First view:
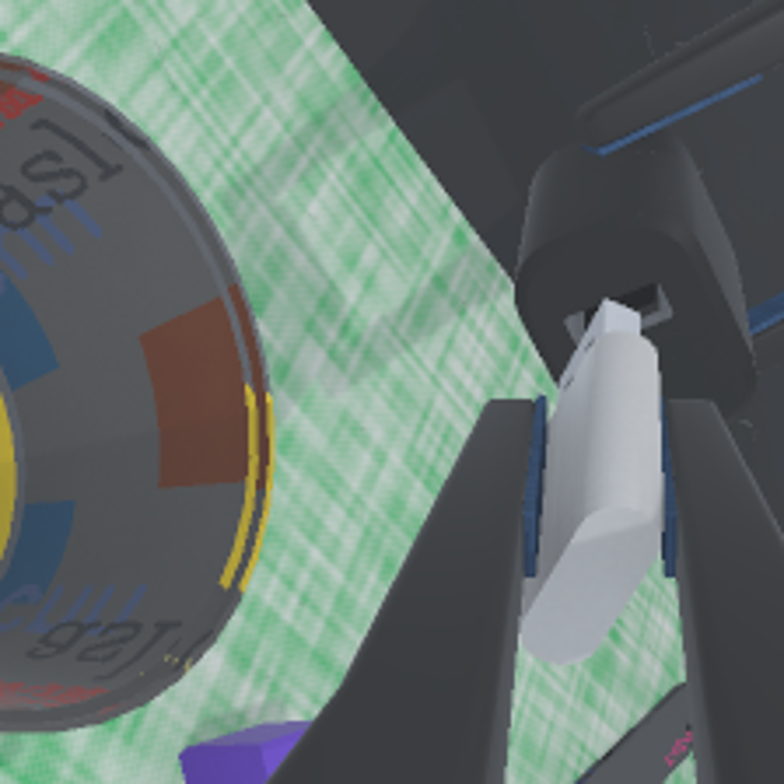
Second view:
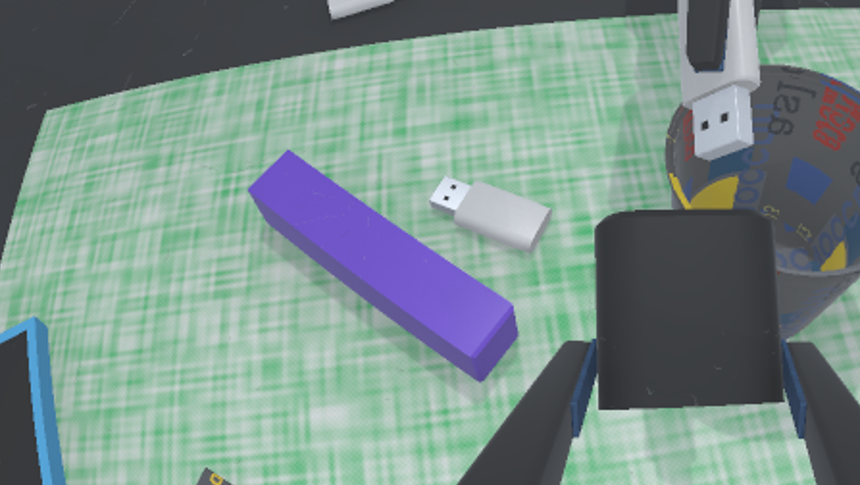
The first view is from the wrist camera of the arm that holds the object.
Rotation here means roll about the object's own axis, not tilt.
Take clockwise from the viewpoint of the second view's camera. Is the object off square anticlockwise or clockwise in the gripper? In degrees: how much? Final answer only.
Anticlockwise, 26 degrees

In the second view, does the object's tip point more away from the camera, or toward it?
Toward

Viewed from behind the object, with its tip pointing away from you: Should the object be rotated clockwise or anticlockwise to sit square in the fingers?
Anticlockwise

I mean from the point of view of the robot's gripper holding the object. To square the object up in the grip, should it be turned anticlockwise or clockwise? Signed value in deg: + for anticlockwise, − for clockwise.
26
